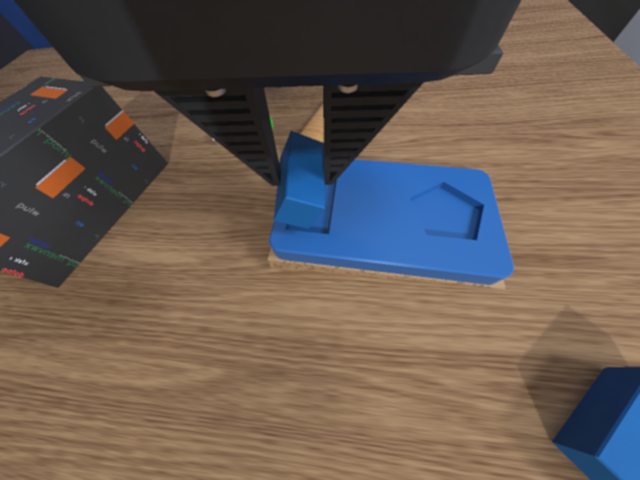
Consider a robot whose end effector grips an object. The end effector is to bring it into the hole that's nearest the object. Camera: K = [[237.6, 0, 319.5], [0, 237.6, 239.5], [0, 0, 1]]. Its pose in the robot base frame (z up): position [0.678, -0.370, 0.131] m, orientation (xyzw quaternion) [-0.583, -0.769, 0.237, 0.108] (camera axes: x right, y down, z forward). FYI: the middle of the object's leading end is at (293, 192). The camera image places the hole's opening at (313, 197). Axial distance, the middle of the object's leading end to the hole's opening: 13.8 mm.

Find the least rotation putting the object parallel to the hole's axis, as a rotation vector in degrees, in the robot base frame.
[25, 7, 0]

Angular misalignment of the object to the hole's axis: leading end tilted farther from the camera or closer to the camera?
Farther

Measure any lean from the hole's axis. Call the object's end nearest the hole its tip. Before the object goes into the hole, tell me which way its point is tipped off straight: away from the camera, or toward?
Away

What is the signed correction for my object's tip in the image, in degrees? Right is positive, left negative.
25°

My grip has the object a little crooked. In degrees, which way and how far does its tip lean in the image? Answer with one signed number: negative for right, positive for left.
25°

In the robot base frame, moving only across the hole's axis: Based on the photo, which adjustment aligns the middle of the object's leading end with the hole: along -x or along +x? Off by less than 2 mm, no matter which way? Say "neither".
-x

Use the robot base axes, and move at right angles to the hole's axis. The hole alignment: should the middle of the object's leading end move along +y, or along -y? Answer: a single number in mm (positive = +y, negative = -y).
7

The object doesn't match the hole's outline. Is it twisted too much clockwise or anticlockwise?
anticlockwise

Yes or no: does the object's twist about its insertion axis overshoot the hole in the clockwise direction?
No

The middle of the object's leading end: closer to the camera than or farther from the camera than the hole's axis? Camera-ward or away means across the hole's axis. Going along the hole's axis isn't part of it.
Closer

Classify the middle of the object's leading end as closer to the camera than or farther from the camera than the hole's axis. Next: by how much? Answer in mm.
6 mm closer

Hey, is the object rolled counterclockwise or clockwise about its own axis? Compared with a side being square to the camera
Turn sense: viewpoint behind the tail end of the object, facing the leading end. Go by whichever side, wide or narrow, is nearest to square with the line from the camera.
Counterclockwise

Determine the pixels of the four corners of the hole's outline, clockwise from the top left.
(300, 167), (338, 170), (329, 234), (284, 229)

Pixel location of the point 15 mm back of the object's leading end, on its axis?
(303, 173)

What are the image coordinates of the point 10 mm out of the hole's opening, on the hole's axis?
(312, 186)

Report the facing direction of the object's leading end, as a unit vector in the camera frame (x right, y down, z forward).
[-0.41, 0.42, 0.81]

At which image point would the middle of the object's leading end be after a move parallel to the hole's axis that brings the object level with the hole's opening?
(296, 207)

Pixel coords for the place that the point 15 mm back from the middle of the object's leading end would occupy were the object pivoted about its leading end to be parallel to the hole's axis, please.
(289, 171)
